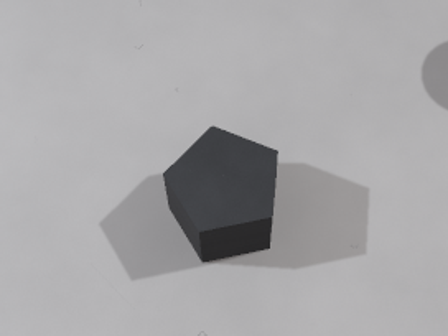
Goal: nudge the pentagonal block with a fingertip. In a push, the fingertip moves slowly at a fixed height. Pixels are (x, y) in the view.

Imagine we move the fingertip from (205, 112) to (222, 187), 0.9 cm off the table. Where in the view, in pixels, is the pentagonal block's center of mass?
(225, 196)

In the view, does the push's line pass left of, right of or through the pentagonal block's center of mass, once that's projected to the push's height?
Through it

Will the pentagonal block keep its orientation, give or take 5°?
Yes.
